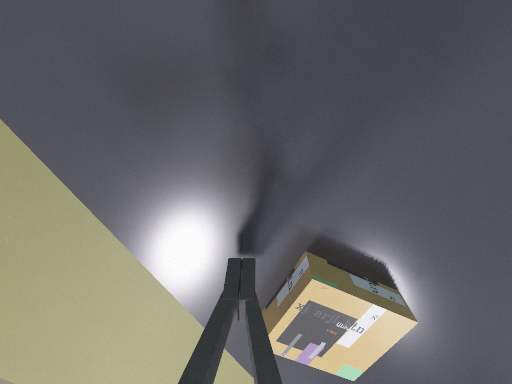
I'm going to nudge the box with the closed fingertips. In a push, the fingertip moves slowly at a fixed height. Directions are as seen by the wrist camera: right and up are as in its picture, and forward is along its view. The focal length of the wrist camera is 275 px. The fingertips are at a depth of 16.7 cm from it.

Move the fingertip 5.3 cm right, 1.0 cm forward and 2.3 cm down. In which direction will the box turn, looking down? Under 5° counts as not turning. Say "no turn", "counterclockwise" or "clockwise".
clockwise

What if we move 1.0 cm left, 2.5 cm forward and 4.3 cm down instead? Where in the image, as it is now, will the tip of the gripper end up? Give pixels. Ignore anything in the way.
[229, 320]
